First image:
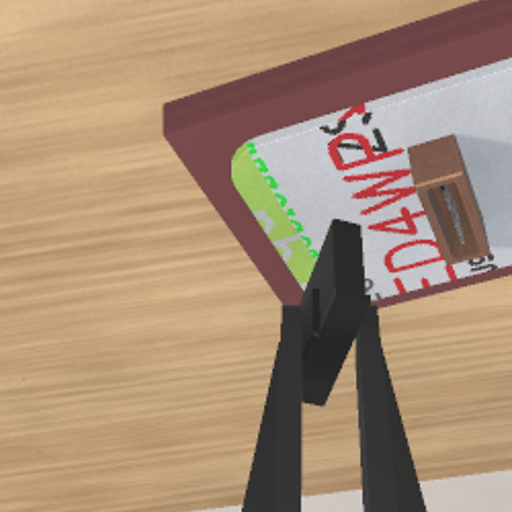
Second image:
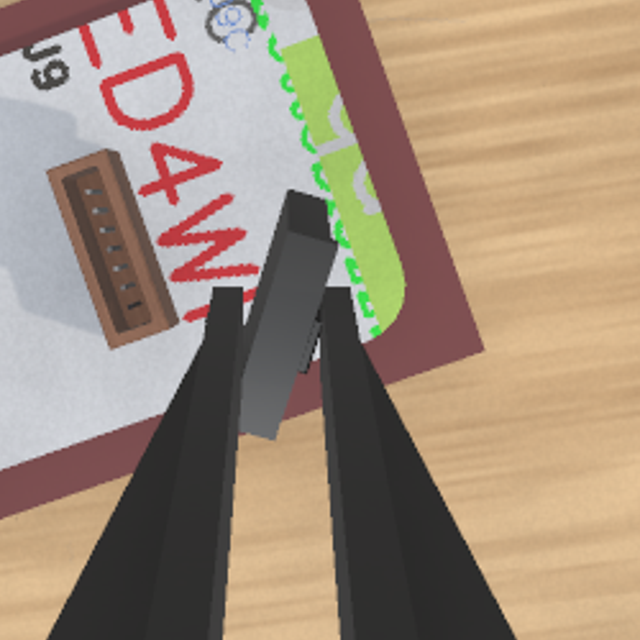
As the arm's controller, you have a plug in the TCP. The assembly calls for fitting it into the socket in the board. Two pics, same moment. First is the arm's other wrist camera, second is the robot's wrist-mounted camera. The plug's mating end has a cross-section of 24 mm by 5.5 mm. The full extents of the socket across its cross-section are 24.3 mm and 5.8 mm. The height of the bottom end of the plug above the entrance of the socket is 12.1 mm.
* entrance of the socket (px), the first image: (454, 223)
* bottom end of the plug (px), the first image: (327, 270)
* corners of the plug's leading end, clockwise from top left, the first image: (332, 216), (361, 224), (322, 319), (295, 313)
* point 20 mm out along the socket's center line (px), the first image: (471, 306)
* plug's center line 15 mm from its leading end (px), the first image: (328, 323)
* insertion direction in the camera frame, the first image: [-0.07, -0.83, 0.56]
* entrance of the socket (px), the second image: (107, 249)
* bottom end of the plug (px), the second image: (281, 276)
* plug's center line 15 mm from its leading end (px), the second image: (281, 315)
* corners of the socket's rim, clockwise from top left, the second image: (60, 178), (97, 164), (153, 321), (116, 334)
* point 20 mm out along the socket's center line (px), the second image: (73, 255)
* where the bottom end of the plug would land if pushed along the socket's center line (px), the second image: (287, 271)
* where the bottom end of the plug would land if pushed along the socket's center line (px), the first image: (322, 220)
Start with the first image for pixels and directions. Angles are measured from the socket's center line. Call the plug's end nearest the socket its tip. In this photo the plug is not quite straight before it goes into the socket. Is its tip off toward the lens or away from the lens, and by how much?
Away from the lens, 16°
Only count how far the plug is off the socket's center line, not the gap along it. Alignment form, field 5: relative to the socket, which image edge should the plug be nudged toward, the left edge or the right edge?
Right edge
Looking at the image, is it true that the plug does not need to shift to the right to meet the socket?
No
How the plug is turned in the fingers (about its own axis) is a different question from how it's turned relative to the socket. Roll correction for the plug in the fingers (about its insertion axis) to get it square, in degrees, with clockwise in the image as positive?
-17°
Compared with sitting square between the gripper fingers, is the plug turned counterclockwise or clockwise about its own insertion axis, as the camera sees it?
Clockwise
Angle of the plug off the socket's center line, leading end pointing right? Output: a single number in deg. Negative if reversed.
1
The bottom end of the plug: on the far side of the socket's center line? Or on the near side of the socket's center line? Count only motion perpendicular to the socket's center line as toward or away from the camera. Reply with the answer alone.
near side
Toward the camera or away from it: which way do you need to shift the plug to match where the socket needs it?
Away
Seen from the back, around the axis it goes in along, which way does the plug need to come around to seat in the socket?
Counterclockwise
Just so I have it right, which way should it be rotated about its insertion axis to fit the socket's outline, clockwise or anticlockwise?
Anticlockwise
